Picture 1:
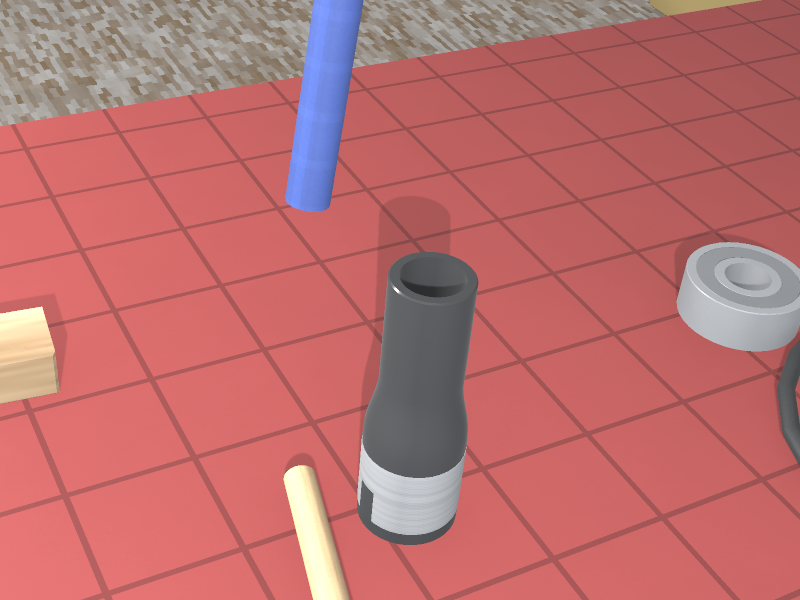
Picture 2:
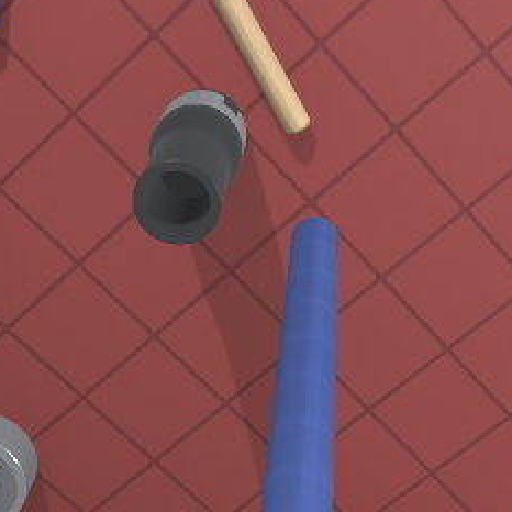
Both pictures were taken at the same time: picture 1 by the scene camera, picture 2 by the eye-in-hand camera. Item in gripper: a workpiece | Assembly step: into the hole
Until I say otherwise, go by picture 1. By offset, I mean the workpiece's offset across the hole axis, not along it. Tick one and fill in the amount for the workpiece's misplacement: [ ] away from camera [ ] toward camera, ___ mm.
Away from camera, 12 mm
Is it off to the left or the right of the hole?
left
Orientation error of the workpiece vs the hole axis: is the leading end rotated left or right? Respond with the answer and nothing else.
left
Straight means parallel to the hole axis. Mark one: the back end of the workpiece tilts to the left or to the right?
right
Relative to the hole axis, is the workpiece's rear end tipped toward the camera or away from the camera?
away
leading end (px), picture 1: [307, 201]
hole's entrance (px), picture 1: [433, 276]
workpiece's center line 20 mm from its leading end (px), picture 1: [320, 121]
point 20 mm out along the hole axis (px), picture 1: [441, 203]
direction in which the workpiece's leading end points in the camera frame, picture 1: [-0.17, 0.86, 0.47]
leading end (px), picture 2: [315, 237]
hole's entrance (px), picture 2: [176, 203]
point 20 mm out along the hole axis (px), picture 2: [166, 231]
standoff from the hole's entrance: 10 mm
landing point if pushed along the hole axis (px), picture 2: [313, 222]
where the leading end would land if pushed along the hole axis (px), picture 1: [306, 238]
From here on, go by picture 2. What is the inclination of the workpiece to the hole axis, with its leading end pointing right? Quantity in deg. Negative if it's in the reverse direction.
2.2
